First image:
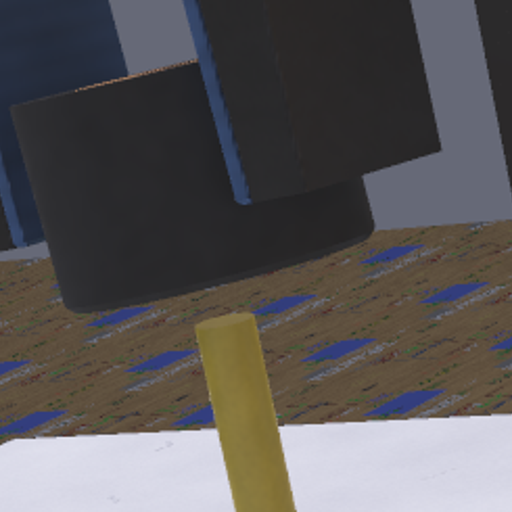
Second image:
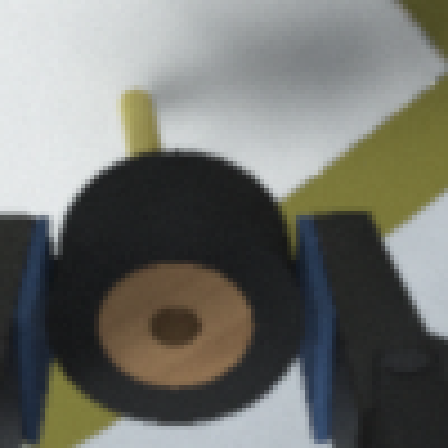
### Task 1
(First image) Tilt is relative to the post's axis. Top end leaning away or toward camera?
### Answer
away

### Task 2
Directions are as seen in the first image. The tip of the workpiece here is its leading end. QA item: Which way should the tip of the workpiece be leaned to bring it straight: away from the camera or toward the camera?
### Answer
The tip should be leaned 6° away from the camera.

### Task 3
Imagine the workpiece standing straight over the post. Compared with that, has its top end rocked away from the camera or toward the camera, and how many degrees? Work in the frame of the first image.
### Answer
Away from the camera, 6 degrees.

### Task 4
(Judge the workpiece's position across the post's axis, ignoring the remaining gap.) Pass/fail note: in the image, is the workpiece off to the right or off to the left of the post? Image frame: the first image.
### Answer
Off to the right

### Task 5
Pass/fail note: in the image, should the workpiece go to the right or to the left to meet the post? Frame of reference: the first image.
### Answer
To the left

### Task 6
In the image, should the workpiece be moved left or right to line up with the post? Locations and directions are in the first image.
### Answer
Left

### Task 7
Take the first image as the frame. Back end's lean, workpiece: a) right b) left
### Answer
b
